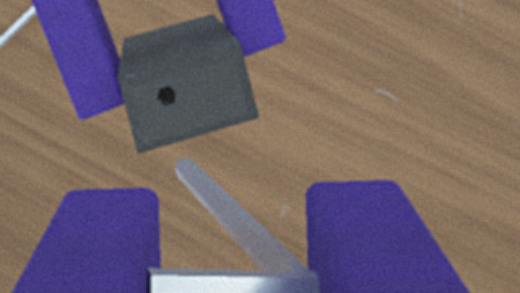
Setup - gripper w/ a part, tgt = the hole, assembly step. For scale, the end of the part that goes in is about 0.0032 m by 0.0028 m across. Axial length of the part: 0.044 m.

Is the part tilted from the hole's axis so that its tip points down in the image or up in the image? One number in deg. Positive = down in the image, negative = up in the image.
+3
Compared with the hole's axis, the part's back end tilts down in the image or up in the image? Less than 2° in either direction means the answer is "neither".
Up
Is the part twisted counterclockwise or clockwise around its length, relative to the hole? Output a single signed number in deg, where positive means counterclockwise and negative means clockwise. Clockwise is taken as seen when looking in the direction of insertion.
-23
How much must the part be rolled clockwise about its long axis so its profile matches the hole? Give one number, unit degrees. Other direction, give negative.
-23
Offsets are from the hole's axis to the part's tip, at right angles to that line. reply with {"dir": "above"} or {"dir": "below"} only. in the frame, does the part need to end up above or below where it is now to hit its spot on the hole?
{"dir": "above"}
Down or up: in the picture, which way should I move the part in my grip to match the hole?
up
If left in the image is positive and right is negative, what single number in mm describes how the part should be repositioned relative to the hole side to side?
+2 mm
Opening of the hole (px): (167, 95)
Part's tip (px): (184, 167)
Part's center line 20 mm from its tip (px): (226, 211)
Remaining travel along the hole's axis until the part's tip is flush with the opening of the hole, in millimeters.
Unclear when looking along the axis: about 15 to 29 mm. A side view would settle it.
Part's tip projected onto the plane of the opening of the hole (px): (176, 127)
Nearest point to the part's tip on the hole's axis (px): (172, 130)
